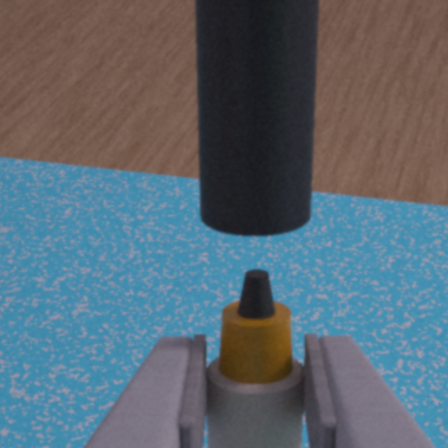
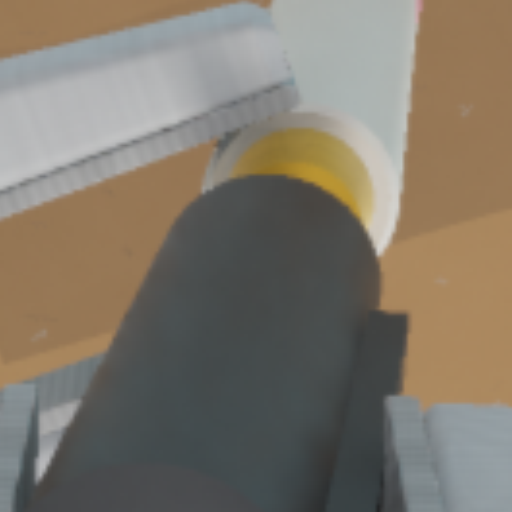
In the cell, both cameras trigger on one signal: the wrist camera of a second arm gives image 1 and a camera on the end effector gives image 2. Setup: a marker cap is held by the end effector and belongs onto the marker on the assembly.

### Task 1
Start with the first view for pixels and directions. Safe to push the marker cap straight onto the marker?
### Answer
Not yet. Move the marker cap 0.7 mm away from the camera. Then guide it straight on.
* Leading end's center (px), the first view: [255, 217]
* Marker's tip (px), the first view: [256, 273]
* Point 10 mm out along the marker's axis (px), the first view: [257, 204]
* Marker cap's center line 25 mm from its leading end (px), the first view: [256, 22]
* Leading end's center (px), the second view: [268, 283]
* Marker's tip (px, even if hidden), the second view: [287, 252]
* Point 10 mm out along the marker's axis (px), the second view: [277, 291]
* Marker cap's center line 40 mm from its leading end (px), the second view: [195, 488]
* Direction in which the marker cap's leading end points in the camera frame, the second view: [0.18, -0.37, 0.91]
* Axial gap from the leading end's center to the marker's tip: 8.3 mm
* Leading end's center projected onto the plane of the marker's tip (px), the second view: [276, 251]
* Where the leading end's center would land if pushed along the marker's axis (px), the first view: [254, 275]
